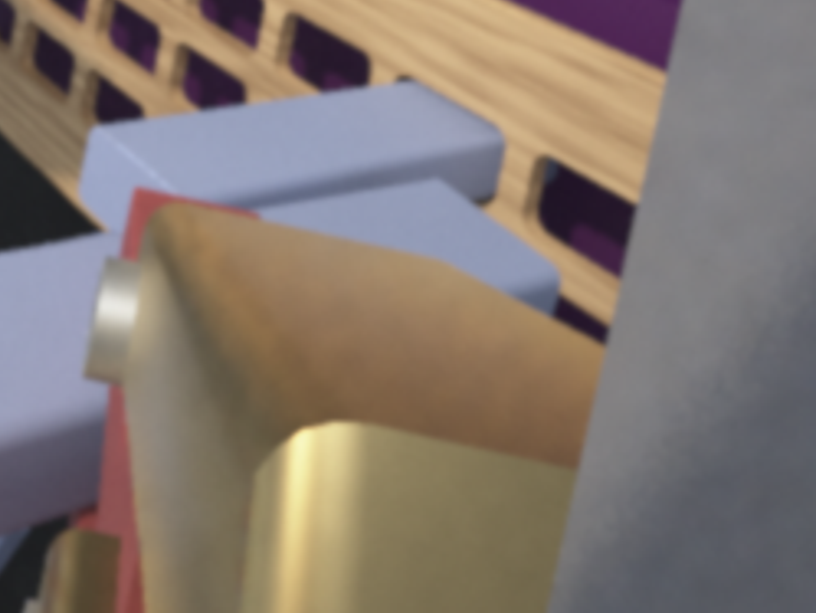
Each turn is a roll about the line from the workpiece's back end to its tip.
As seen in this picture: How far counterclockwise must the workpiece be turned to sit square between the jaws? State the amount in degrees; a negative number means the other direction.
5
